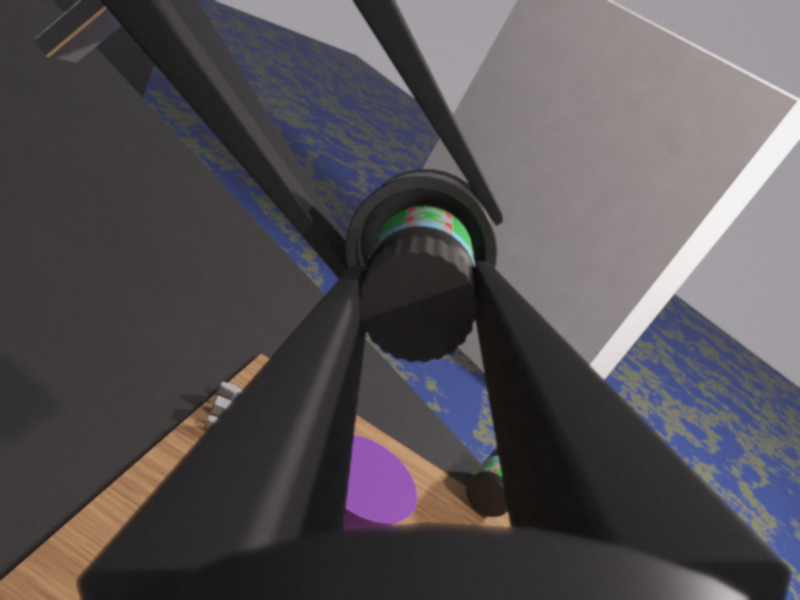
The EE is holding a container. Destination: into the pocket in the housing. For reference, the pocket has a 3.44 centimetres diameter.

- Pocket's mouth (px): (420, 253)
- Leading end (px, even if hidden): (422, 250)
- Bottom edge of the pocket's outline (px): (419, 315)
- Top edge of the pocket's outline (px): (420, 188)
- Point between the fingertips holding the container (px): (420, 291)
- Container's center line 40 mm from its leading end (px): (418, 305)
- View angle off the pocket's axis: 12 deg
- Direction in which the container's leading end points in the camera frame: [0.06, -0.35, 0.94]
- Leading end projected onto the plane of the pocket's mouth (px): (423, 248)
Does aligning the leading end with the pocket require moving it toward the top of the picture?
No
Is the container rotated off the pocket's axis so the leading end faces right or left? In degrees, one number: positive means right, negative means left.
-2
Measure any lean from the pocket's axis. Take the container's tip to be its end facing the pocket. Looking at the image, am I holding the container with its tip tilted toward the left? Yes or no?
Yes
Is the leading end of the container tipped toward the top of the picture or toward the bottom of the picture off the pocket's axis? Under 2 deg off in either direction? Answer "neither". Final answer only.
Up
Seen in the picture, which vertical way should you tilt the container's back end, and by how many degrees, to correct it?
Up, 5°
